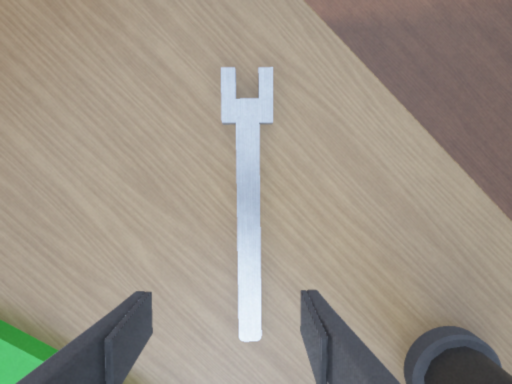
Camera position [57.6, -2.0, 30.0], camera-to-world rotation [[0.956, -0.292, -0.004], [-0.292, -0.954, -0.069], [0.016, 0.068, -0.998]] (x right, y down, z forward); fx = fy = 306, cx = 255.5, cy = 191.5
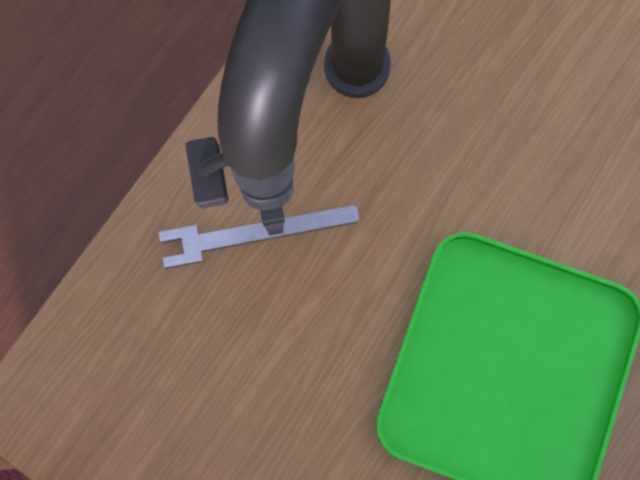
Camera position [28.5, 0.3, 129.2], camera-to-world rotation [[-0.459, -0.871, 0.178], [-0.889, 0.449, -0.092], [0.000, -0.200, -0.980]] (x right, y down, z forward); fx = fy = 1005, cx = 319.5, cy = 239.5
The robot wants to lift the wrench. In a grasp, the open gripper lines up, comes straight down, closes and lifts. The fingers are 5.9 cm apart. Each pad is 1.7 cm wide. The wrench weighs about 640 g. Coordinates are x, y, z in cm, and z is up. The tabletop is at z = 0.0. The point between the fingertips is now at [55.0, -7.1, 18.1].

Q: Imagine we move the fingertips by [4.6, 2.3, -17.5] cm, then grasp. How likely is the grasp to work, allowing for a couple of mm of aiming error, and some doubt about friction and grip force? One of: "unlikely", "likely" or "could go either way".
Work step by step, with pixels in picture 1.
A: Open fingertips: [248, 193] and [309, 192]
Their height above the table: 0.6 cm
Way in: a finger hits the wrench at [248, 184].
Answer: unlikely

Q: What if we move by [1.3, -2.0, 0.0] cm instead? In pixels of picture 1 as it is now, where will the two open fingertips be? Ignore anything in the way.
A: [198, 349] and [343, 347]
